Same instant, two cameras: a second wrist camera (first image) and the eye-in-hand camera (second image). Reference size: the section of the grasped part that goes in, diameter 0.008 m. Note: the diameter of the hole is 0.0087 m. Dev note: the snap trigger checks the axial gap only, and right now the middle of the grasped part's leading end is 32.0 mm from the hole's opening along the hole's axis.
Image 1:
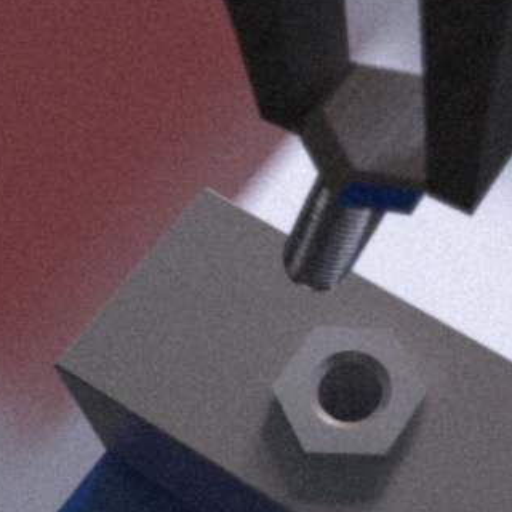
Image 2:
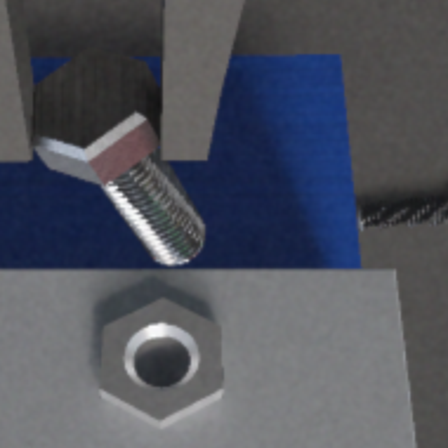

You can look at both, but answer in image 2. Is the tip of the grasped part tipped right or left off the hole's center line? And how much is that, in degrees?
Right, 16 degrees
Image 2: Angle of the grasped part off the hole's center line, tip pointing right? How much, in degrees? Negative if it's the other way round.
+16
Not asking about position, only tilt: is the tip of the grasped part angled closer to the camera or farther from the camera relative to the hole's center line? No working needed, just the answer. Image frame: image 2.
Farther
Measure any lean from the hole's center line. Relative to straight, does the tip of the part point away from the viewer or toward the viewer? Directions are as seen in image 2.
away
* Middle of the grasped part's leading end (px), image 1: (315, 261)
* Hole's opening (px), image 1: (349, 388)
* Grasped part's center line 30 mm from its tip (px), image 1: (388, 126)
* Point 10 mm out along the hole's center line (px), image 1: (346, 358)
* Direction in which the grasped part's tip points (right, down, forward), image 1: [-0.32, 0.41, 0.85]
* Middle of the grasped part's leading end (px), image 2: (176, 238)
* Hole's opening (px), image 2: (161, 357)
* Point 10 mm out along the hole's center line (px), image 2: (158, 323)
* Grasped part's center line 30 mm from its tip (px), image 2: (88, 103)
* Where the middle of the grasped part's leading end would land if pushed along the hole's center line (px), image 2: (182, 358)
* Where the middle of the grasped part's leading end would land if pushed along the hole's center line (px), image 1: (331, 375)
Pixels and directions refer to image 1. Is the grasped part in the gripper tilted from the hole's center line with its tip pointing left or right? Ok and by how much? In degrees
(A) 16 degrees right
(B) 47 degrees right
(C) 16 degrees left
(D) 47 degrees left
C
